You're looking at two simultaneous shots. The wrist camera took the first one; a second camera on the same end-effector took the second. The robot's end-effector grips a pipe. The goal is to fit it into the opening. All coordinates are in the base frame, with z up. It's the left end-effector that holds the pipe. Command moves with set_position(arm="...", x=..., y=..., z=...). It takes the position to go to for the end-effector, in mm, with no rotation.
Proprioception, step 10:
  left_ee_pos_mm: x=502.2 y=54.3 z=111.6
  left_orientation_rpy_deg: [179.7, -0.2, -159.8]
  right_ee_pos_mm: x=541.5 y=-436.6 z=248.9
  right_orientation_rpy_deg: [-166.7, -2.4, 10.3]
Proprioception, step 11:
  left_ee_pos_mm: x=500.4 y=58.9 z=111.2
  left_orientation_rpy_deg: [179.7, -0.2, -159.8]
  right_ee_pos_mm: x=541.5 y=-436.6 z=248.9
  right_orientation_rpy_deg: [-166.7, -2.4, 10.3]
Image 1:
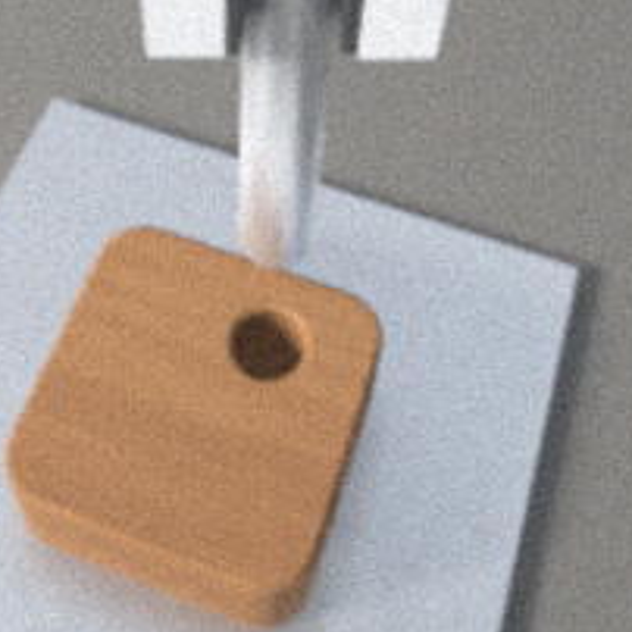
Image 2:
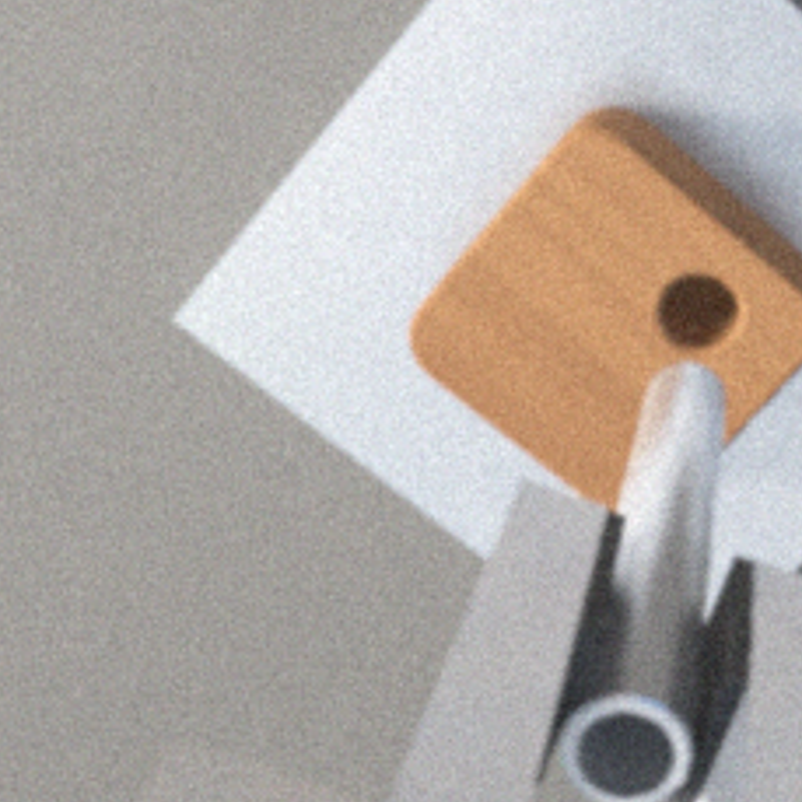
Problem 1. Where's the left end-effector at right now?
x=500.4 y=58.9 z=111.2
